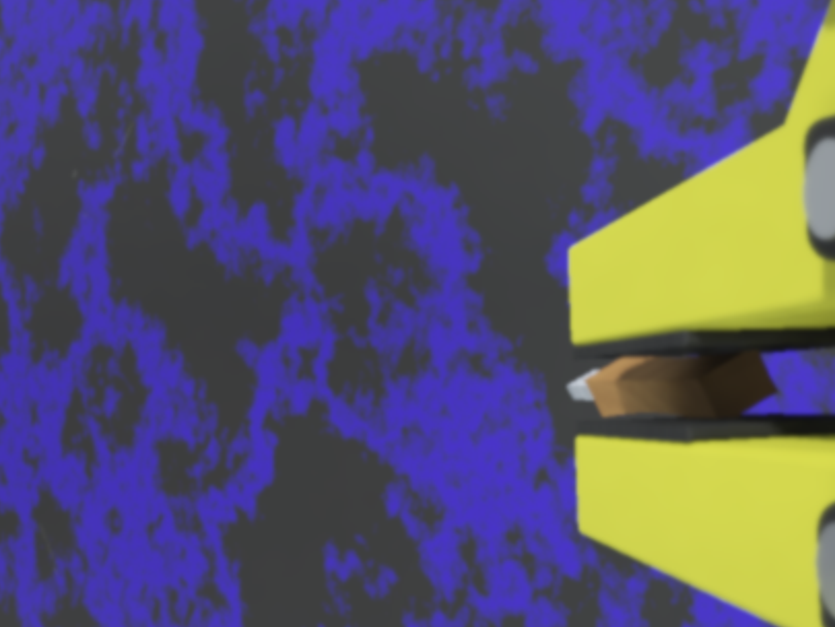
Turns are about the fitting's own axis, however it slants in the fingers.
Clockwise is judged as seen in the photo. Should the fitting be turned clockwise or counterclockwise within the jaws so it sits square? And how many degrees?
clockwise, 26.6°
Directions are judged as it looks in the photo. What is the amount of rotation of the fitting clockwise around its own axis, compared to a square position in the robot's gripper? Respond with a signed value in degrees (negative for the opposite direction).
-26.6
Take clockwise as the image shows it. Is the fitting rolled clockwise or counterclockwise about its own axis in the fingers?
counterclockwise
